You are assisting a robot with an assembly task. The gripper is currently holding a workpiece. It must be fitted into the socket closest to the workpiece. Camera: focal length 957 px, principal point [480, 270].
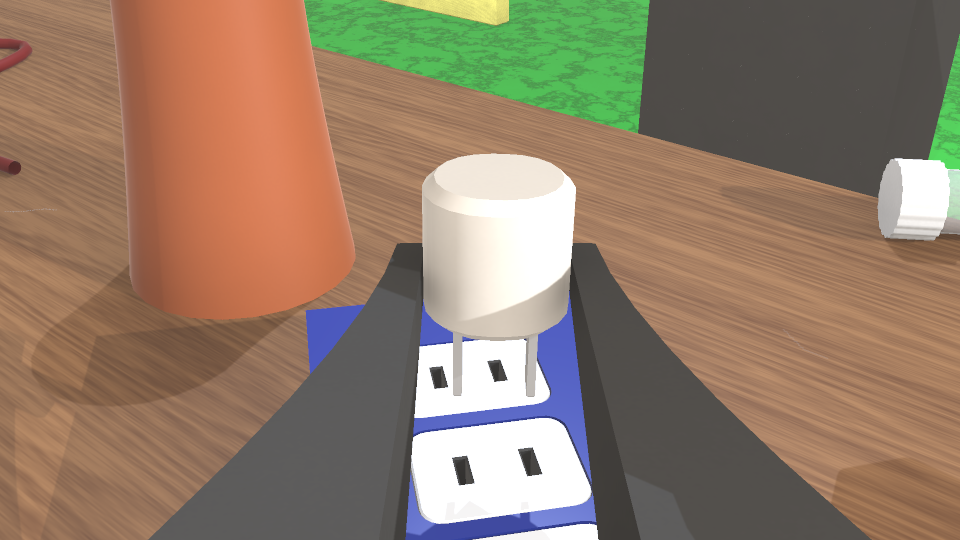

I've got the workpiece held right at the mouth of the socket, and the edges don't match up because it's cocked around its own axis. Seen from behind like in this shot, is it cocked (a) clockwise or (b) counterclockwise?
a
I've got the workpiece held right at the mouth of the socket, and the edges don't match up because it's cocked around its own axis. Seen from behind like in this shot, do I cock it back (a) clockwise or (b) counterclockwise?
b
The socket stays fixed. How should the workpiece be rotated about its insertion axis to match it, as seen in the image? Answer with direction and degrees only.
counterclockwise 11 degrees
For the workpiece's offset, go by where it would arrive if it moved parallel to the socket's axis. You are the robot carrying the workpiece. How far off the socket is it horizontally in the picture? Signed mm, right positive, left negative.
-0.7 mm
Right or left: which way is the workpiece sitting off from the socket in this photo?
left
